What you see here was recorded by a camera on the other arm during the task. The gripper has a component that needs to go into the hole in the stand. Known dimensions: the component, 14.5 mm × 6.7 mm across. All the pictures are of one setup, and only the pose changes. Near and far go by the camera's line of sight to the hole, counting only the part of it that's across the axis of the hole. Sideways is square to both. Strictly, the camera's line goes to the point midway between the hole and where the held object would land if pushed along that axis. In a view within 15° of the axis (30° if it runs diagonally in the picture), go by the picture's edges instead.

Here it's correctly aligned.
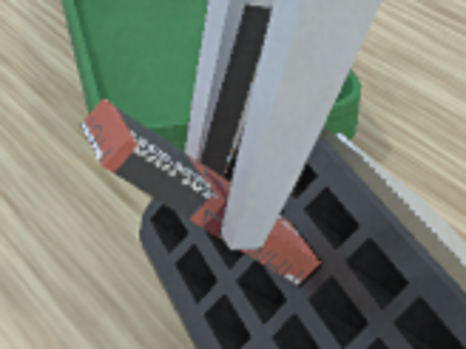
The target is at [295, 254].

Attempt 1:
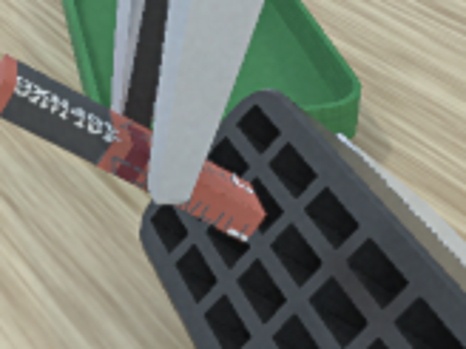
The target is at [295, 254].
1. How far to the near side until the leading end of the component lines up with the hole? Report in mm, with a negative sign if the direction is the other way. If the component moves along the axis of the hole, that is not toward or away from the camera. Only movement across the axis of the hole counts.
-0.2
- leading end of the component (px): [247, 211]

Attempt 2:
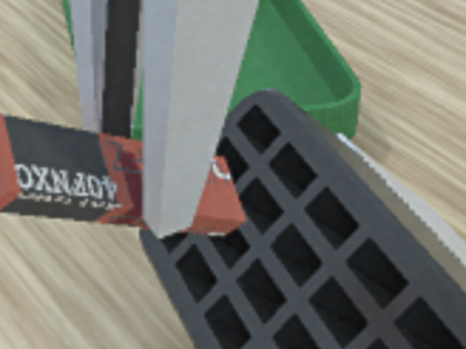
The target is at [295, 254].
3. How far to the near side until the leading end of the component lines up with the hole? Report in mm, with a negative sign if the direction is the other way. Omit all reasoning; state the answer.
1.9
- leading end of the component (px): [223, 196]

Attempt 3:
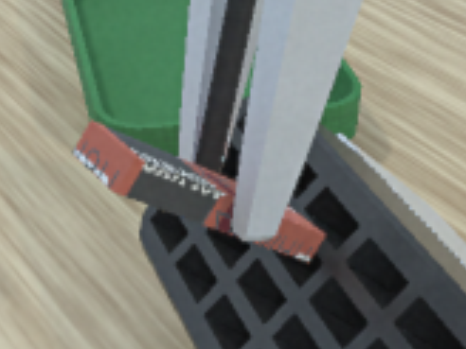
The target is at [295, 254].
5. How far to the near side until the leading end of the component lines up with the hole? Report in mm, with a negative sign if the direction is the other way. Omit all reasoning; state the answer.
-0.9
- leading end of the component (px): [294, 230]

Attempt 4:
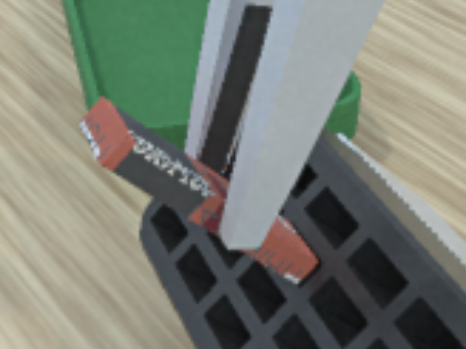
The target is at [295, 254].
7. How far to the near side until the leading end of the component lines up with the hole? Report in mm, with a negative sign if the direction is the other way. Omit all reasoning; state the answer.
-0.1
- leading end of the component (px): [292, 252]

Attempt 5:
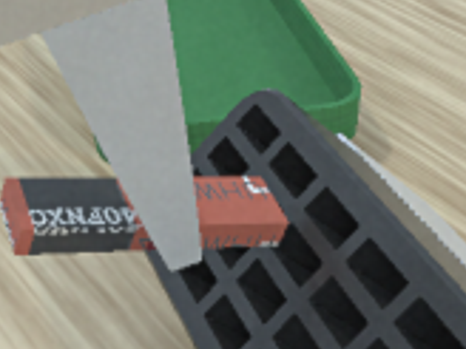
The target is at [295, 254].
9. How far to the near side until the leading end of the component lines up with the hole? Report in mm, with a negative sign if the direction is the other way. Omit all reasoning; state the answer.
5.7
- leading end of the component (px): [269, 210]

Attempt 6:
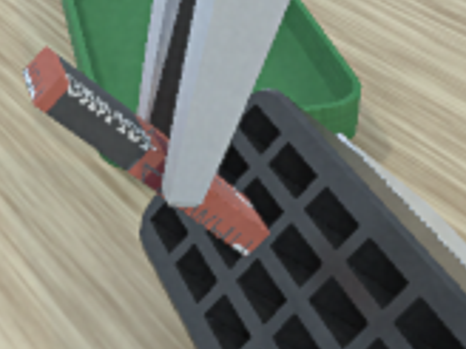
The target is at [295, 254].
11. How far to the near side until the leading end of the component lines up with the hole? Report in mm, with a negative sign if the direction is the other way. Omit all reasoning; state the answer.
3.7
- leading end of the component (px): [246, 226]

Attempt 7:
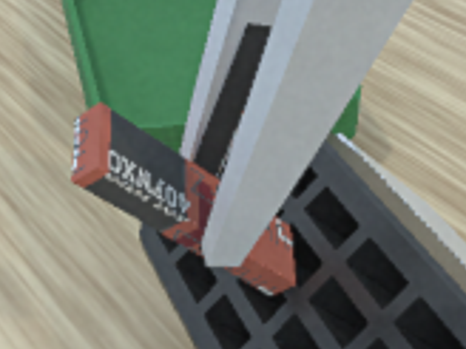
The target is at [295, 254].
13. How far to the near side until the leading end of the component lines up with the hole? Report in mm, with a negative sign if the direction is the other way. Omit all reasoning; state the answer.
0.9
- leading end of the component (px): [280, 260]
